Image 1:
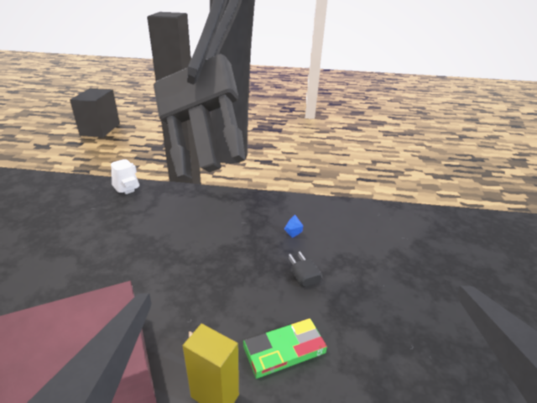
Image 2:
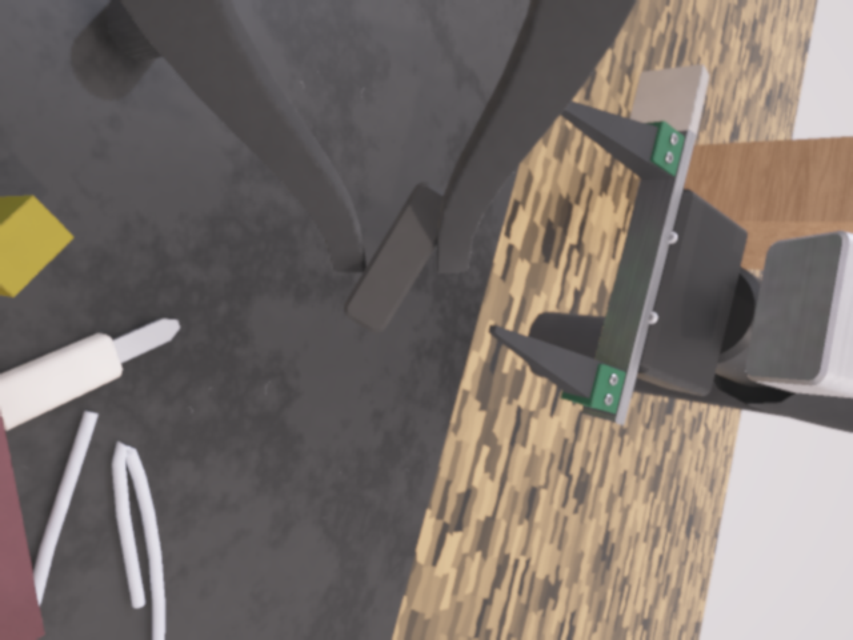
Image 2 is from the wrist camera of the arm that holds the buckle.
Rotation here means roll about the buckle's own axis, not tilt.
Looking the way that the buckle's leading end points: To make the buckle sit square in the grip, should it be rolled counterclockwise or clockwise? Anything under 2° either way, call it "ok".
Counterclockwise

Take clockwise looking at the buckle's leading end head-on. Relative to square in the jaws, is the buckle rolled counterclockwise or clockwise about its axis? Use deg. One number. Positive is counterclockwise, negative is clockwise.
32
